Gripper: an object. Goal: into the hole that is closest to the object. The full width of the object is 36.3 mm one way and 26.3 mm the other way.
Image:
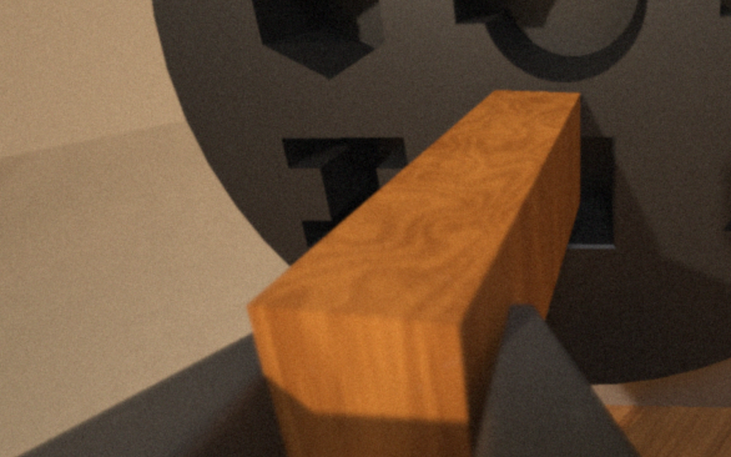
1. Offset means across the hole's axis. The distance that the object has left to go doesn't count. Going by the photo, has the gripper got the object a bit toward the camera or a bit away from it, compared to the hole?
A bit toward the camera, 14 mm.
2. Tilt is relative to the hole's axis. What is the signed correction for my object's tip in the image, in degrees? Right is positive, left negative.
-5°
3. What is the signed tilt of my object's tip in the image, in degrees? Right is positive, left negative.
5°
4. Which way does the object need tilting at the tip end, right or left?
Left
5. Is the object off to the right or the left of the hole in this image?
The left
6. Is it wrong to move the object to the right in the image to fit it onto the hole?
No
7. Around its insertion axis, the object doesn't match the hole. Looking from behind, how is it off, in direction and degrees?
Clockwise by 2°
